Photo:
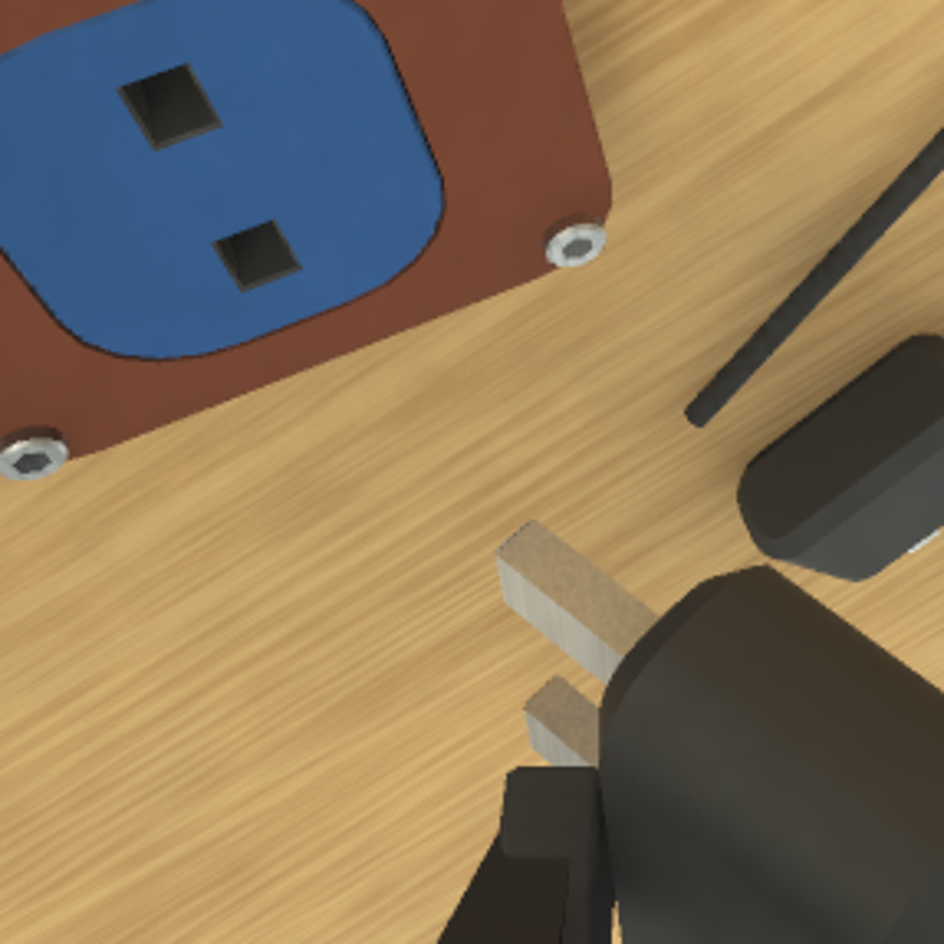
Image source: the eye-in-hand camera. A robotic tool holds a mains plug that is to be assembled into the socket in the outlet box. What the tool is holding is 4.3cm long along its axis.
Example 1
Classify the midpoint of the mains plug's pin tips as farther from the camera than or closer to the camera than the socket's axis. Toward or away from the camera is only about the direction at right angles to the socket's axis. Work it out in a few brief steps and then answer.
Tip at [528, 636], socket at [217, 186]
Gap along the axis ≈ 46.1 mm
Pushed straight in, it lands at [381, 214]
Its miss has a component of 73.0 px farther from the camera
Scale that way ≈ 7.16 px/mm
Offset = 73.0 / 7.16 = 10.2 mm
So: farther

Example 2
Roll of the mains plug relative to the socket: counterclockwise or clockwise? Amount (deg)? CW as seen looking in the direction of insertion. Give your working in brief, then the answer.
Across its tip, its midline runs from [509, 653] to [546, 619]
Matched to the socket, that would run from [510, 655] to [545, 617]
So it's rolled about 10° clockwise
So: clockwise, 10°

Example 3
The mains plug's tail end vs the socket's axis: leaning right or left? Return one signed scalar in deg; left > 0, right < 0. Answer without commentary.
-27

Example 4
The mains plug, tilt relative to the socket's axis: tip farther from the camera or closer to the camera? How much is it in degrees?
farther, 5°

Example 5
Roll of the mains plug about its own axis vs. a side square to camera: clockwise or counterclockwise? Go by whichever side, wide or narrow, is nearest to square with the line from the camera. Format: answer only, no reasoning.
clockwise

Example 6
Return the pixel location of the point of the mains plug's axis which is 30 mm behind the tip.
[821, 879]
